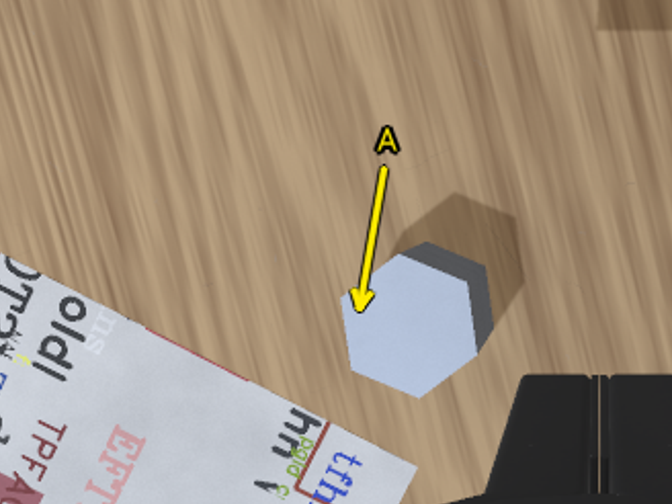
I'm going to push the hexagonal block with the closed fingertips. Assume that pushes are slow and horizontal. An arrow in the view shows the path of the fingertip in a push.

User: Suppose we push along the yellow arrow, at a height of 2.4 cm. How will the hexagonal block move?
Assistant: It slides, and turns counterclockwise by about 45° (seen from above).

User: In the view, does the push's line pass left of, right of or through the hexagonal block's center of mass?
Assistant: Left of it

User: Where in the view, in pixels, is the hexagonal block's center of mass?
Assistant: (423, 314)

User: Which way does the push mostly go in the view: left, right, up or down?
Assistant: down

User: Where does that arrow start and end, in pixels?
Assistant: From (384, 168) to (359, 308)
